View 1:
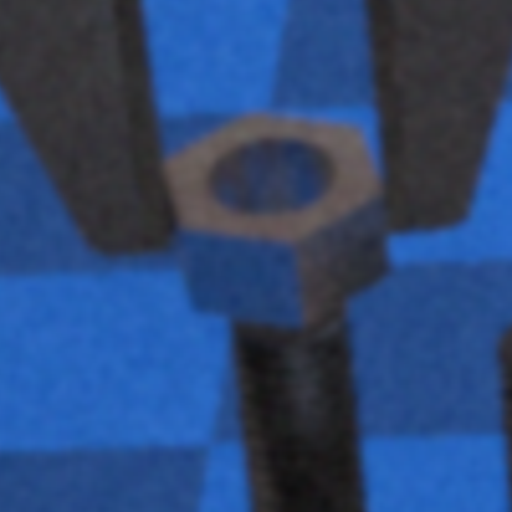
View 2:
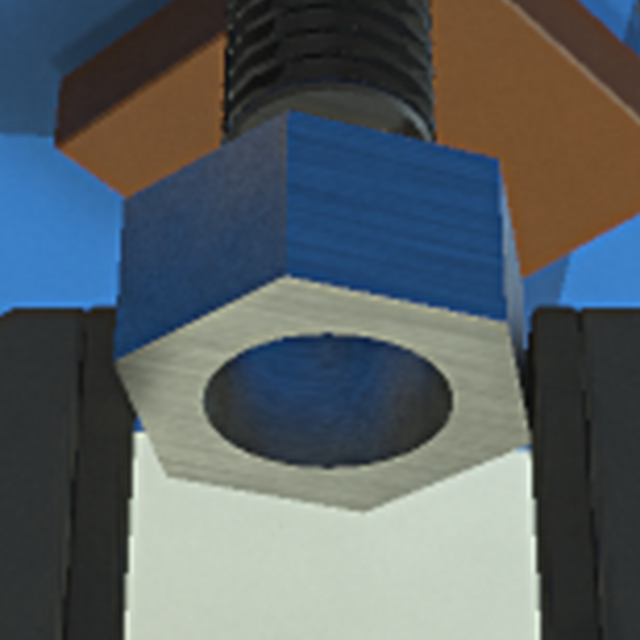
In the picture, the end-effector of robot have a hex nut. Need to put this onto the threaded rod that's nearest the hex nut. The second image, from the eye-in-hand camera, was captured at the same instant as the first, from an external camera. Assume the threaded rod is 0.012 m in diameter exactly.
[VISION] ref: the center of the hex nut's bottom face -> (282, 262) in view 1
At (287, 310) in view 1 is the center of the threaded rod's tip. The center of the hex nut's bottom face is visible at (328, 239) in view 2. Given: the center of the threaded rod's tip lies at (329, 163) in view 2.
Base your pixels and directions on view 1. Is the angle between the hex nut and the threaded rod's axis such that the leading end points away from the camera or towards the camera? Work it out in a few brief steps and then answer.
Leading end at (282, 262)
10 mm back along its center line: (272, 178)
If it were straight, that would be at (272, 172)
The difference has a component of 5.1 px towards the camera
At about 5.29 px/mm, that's 5.1 / 5.29 = 1.0 mm
Its back end leans asin(1.0 / 10) = 6° that way, so its leading end points away from the camera
Answer: away
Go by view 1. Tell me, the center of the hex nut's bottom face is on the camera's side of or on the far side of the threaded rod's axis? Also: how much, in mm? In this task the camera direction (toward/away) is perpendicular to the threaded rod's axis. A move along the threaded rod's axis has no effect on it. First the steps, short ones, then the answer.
View 1: leading end at (282, 262), threaded rod at (287, 310)
View 2: leading end at (328, 239), threaded rod at (329, 163)
Let g be the gap along the axis, d the offset away from view 1's camera, and s the offset to the right in view 1
s ≈ -0.1 mm
In view 1 it looks 4.6 mm out along the axis: 0.85 g + 0.52 d = 4.6
In view 2 it looks 4.0 mm out along the axis: 0.72 g - 0.69 d - 0.04 s = 4.0
Solving: g = 5.5 mm, d = -0.1 mm
Answer: camera's side, 0.1 mm
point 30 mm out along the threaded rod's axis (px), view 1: (258, 36)
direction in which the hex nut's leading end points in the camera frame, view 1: [0.04, 0.80, 0.60]
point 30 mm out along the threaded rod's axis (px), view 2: (329, 637)
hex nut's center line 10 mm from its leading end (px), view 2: (328, 400)
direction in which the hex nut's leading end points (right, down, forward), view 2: [0.00, -0.84, 0.55]
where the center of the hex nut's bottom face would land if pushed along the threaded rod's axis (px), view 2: (328, 164)
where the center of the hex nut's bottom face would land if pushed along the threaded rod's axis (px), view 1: (287, 310)
